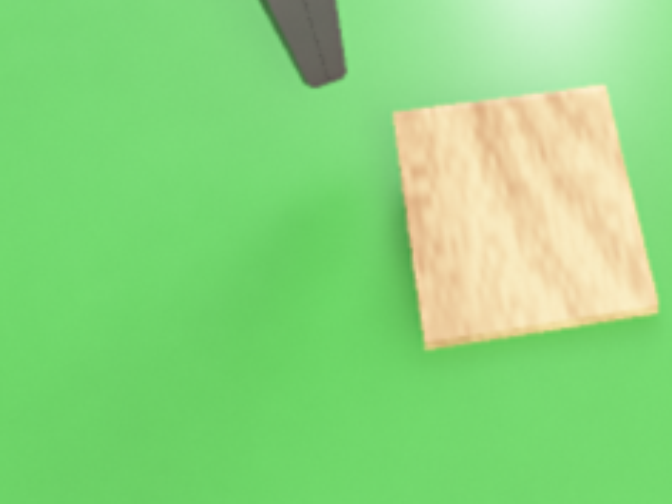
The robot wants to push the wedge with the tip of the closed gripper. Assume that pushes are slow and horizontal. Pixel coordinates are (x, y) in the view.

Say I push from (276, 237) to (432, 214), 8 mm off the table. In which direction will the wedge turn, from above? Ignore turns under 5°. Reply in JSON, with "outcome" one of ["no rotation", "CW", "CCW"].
{"outcome": "no rotation"}
